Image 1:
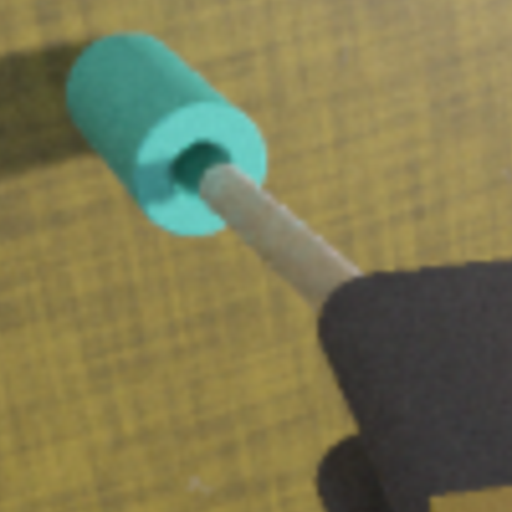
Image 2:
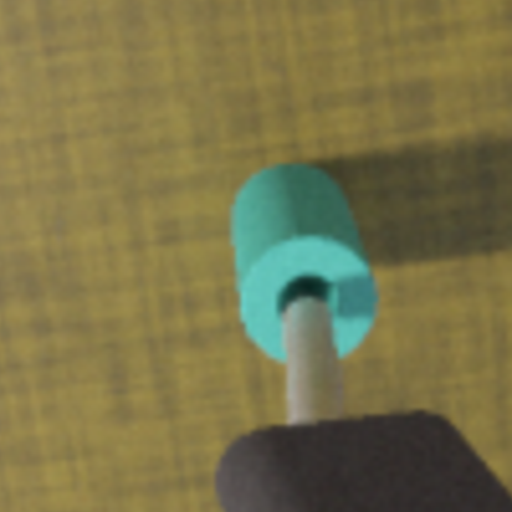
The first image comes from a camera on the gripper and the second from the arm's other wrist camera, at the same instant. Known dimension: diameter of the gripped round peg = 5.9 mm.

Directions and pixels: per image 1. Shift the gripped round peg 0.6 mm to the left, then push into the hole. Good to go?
Not yet. Swing the gripped round peg's back end 2.6° to the left, pivoting on its tip. Then make that move, and slide it straight in.

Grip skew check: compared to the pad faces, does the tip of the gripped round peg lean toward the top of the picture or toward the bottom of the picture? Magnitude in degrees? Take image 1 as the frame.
down, 0.2°
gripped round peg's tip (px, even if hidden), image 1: (219, 184)
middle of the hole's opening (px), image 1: (200, 171)
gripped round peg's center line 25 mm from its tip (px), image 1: (308, 265)
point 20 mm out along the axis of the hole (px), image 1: (258, 232)
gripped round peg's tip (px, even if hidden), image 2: (308, 318)
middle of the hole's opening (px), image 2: (309, 302)
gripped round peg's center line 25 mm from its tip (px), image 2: (316, 405)
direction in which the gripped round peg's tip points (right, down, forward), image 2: [0.13, -0.26, 0.96]
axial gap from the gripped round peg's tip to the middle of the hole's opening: 5.1 mm
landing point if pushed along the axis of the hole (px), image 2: (304, 303)
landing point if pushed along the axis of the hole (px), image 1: (205, 170)
